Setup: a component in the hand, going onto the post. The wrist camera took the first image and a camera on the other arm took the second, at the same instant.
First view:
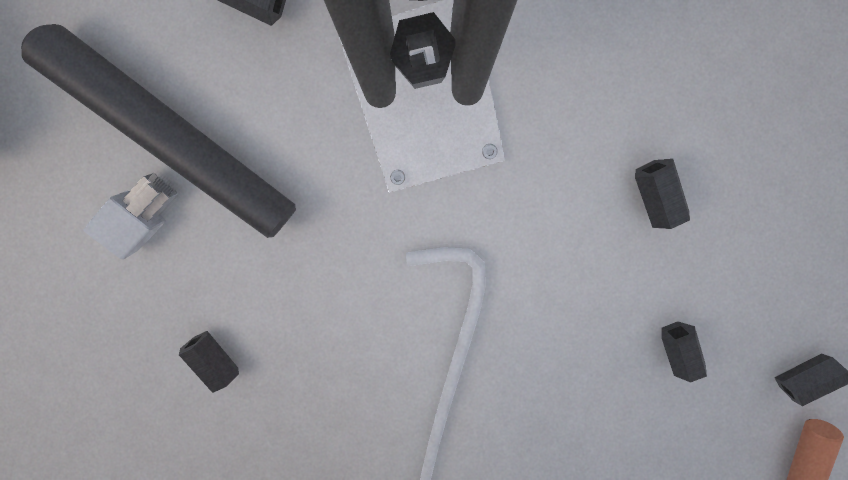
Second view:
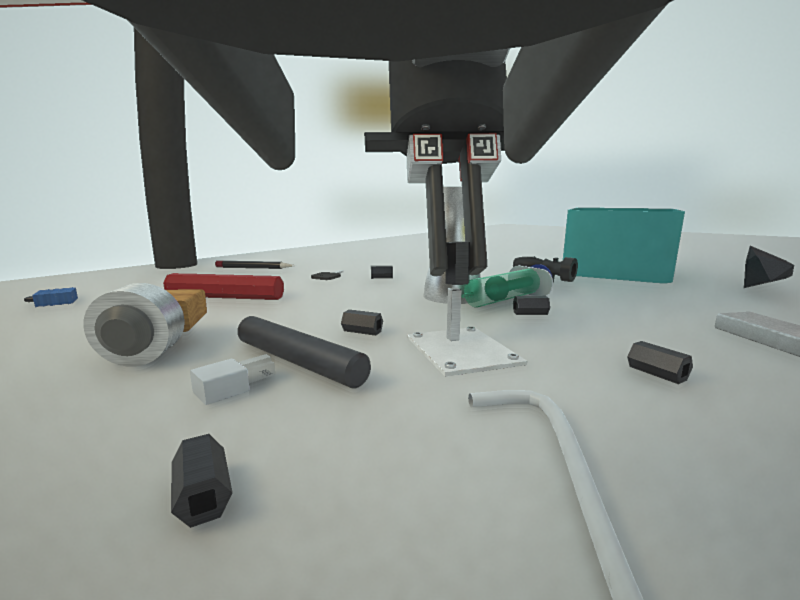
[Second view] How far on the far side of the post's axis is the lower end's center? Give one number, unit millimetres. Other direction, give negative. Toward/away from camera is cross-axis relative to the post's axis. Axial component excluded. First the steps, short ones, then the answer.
Lower end at [457, 283], post at [454, 288]
Gap along the axis ≈ 3.2 mm
Pushed straight on, it lands at [457, 288]
Its miss has a component of 0.3 px away from the camera
Scale that way ≈ 0.36 px/mm
Offset = 0.3 / 0.36 = 0.8 mm
Answer: 0.8
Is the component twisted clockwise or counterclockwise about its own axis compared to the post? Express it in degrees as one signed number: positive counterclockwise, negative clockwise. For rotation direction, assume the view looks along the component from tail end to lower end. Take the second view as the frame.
-4
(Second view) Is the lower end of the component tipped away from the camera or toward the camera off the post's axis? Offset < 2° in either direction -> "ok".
toward
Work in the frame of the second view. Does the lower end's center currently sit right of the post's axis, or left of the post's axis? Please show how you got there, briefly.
Lower end at [457, 283], post at [454, 288]
Gap along the axis ≈ 3.2 mm
Pushed straight on, it lands at [457, 288]
Its miss has a component of 2.6 px right
Scale that way ≈ 1.66 px/mm
Offset = 2.6 / 1.66 = 1.6 mm
Answer: right
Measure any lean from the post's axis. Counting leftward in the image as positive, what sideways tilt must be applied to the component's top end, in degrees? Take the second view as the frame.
-2°
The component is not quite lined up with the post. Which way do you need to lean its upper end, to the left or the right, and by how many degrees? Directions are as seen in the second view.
To the right, 2°
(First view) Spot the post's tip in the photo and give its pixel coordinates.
[417, 63]
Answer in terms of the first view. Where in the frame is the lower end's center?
[423, 61]
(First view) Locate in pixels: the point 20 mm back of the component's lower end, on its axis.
[422, 51]
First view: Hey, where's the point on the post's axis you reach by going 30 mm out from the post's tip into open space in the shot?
[417, 58]
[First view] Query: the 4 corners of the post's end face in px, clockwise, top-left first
[405, 56], [423, 51], [428, 70], [410, 75]
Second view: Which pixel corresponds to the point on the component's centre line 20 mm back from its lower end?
[457, 250]
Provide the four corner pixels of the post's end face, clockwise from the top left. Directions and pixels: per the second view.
[448, 287], [456, 287], [460, 289], [452, 289]
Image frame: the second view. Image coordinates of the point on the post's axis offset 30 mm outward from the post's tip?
[456, 238]
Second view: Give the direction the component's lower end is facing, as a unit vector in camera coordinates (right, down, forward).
[0.02, 0.98, 0.19]
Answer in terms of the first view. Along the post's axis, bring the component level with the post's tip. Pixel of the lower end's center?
[422, 61]
